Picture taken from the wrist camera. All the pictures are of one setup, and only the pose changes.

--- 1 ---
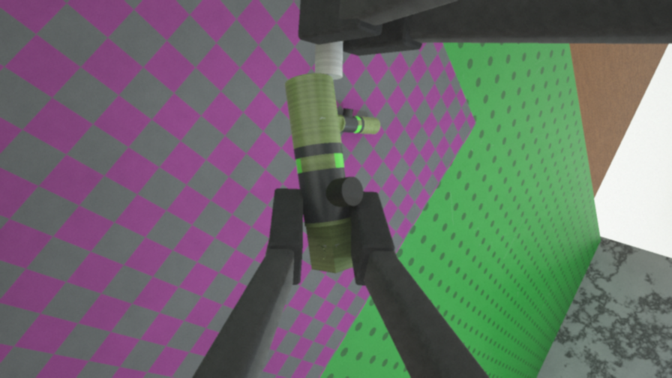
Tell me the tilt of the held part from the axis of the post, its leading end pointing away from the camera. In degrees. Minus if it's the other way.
5.3
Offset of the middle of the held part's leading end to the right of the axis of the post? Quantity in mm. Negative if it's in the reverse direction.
-5
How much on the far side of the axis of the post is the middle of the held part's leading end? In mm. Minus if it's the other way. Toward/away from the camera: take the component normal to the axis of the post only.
0
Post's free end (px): [328, 76]
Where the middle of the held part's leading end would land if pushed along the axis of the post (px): [308, 76]

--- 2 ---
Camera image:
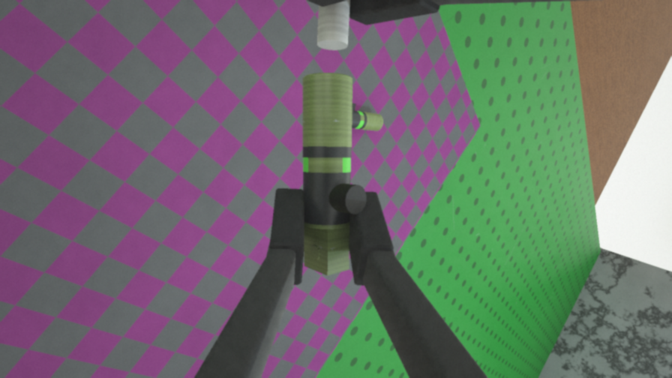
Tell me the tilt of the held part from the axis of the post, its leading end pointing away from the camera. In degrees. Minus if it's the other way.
-0.6
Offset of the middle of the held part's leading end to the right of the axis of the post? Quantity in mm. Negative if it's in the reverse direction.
-1
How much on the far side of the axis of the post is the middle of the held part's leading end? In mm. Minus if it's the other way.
7
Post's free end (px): [332, 45]
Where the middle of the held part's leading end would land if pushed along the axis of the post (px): [328, 53]

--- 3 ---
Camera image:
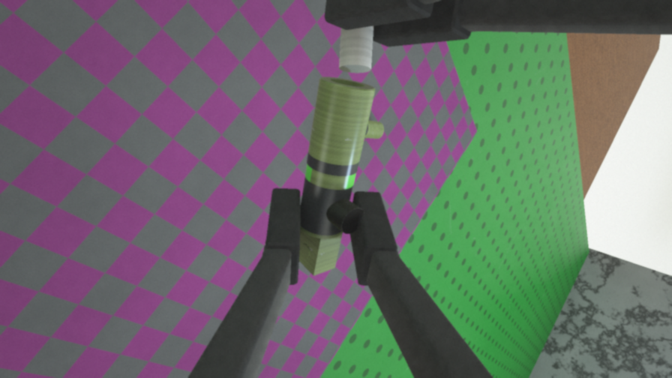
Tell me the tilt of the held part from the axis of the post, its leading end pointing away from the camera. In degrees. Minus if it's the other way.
-19.1
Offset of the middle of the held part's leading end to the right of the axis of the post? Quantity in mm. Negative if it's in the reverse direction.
-2
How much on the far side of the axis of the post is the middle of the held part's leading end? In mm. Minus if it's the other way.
-1
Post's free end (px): [355, 69]
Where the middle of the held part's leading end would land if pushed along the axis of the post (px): [348, 67]

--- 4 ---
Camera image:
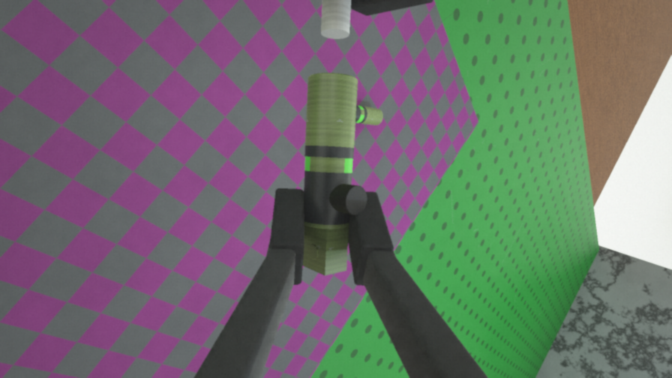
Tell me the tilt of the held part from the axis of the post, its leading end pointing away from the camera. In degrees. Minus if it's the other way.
0.0
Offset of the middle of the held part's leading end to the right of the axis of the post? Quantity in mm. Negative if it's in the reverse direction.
0
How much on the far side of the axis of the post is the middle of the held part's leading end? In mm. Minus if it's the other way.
0
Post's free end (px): [335, 34]
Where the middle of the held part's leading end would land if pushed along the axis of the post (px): [335, 34]

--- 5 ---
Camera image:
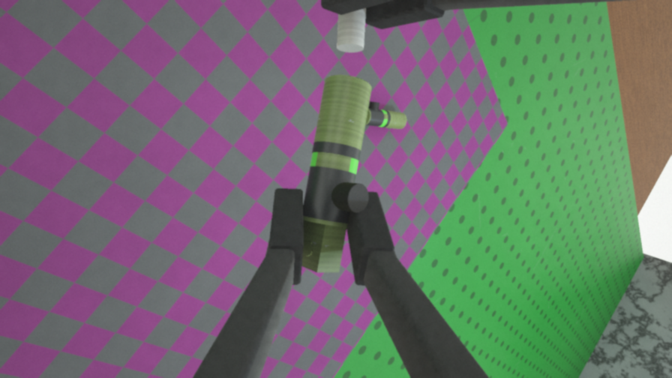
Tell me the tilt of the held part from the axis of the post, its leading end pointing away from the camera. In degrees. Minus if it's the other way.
7.8
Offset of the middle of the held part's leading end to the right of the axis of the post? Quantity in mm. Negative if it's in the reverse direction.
0
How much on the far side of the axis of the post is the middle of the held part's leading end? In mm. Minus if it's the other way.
0
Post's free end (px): [350, 48]
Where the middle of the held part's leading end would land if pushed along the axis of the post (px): [350, 48]

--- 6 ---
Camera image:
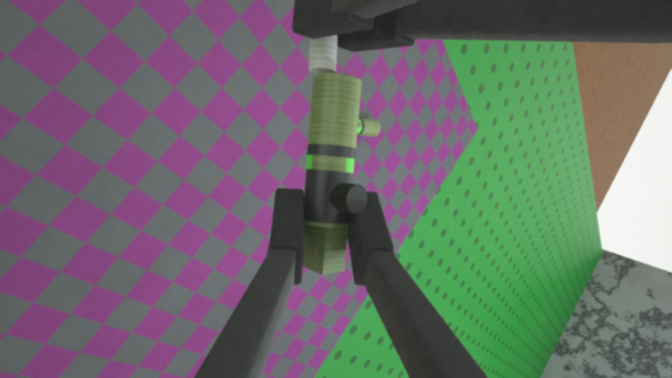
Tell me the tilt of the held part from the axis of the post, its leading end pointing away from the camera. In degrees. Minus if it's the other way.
2.8
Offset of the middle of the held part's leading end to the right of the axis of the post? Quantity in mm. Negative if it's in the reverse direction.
4
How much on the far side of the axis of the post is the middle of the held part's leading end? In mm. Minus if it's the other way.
-2
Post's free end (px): [322, 71]
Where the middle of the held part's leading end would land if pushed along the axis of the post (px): [337, 70]

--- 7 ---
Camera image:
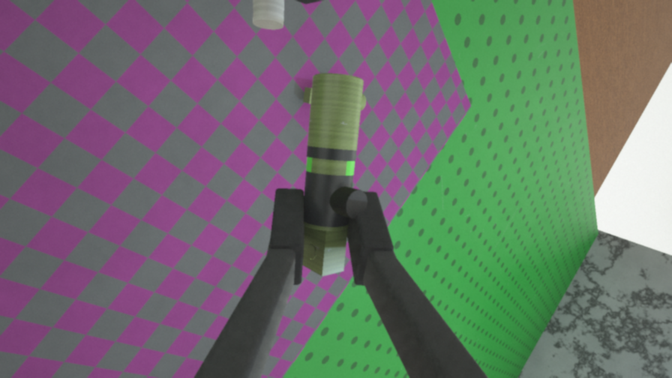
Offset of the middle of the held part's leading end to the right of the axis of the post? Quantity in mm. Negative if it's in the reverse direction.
19
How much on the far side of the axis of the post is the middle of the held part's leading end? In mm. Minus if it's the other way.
1
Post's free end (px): [268, 24]
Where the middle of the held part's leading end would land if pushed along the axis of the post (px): [340, 32]

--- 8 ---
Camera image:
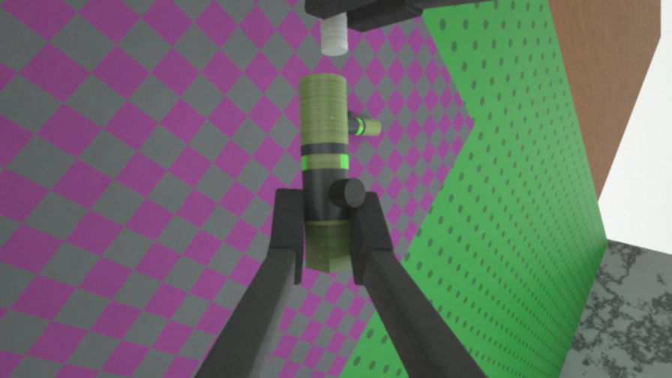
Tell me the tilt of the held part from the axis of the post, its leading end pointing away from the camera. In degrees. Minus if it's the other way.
3.4
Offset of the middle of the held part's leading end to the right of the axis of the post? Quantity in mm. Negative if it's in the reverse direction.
-4
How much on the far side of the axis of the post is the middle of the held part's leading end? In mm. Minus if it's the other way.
-3
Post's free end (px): [334, 51]
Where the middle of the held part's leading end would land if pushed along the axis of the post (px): [321, 47]
